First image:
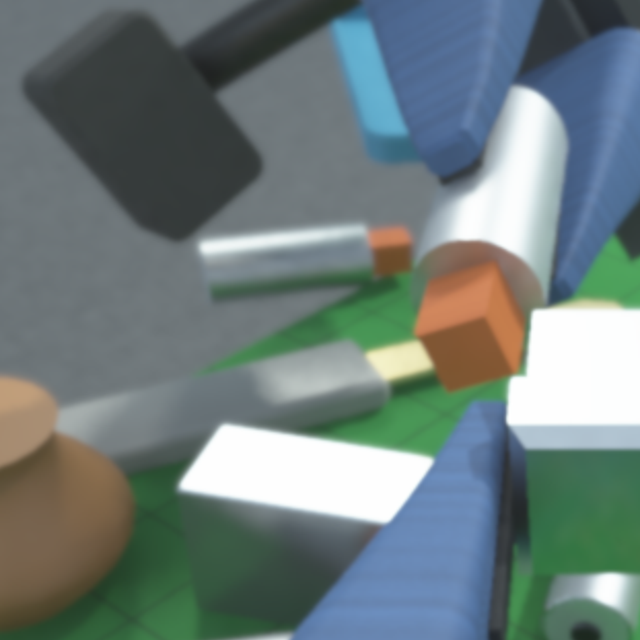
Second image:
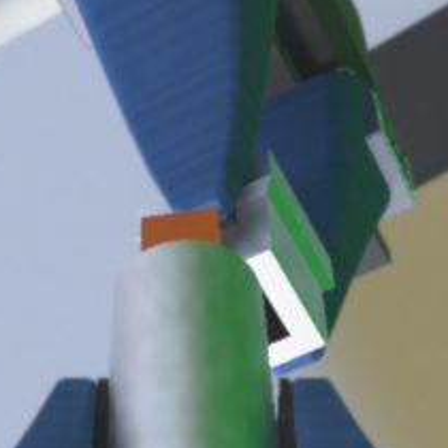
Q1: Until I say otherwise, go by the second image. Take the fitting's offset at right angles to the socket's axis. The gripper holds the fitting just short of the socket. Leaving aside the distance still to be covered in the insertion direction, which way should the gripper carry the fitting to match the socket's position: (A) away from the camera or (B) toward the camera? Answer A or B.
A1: A
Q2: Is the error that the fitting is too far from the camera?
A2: No
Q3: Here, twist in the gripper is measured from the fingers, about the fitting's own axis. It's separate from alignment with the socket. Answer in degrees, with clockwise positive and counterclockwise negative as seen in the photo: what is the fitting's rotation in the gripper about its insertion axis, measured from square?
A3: -8°
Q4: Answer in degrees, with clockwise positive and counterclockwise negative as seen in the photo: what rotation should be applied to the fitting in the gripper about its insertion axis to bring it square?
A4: +8°
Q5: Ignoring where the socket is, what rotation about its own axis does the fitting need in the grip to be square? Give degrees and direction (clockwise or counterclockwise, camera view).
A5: 8° clockwise
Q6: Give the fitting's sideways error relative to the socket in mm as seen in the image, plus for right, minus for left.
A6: -7.0 mm
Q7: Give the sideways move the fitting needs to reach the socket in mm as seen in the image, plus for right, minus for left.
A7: +7.0 mm
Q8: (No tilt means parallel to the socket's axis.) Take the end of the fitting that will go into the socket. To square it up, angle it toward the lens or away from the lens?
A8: Away from the lens
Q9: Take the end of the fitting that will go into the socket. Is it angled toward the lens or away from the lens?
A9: Toward the lens
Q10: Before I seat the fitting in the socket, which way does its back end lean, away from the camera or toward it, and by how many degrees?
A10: Away from the camera, by 2 degrees.
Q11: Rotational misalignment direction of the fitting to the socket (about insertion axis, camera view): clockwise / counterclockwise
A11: clockwise
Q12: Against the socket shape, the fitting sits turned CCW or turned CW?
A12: CW
